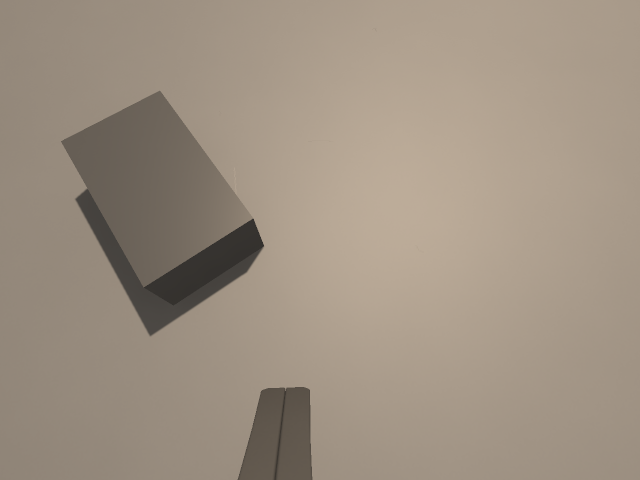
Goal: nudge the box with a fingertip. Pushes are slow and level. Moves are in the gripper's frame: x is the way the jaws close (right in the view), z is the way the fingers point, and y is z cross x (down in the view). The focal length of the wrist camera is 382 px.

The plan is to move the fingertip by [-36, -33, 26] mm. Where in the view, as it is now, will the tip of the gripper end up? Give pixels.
[173, 252]

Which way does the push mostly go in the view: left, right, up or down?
up

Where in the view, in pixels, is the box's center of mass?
[166, 195]

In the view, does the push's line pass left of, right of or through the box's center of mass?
Left of it

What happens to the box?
It slides, and turns clockwise by about 10° (seen from above).
